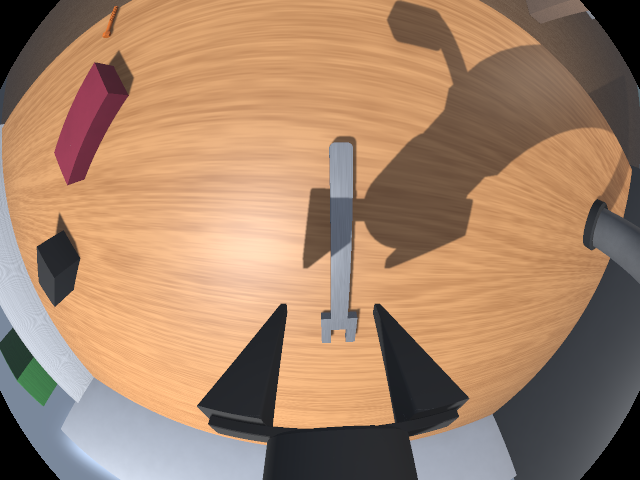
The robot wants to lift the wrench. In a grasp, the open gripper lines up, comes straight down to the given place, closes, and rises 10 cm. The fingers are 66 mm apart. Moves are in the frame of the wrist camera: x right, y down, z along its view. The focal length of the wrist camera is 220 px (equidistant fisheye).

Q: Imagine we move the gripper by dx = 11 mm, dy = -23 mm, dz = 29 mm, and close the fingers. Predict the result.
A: It's held firmly, and lifts cleanly.
